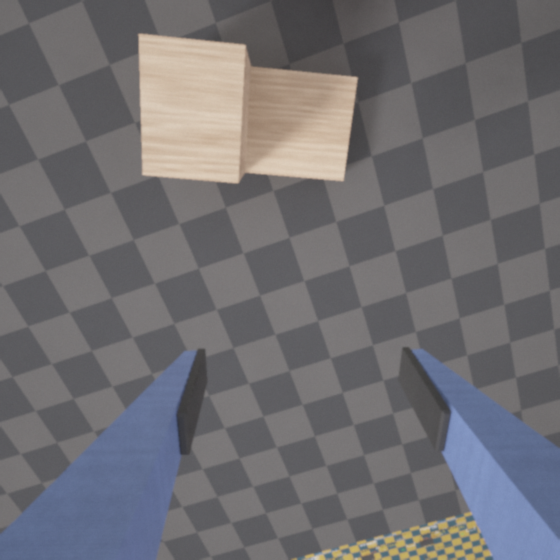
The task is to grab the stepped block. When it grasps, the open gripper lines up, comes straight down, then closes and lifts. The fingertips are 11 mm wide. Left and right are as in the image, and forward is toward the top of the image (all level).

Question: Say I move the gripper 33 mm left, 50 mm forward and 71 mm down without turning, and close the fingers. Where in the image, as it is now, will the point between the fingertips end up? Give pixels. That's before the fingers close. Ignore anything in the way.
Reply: (211, 167)

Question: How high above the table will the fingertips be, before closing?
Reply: 37 mm

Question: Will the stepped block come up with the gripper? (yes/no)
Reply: yes

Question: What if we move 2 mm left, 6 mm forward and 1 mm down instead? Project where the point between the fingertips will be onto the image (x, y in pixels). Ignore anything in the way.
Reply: (295, 343)

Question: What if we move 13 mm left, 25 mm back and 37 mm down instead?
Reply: (262, 370)

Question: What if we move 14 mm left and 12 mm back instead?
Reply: (257, 400)

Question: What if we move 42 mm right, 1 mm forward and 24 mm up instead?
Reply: (492, 413)
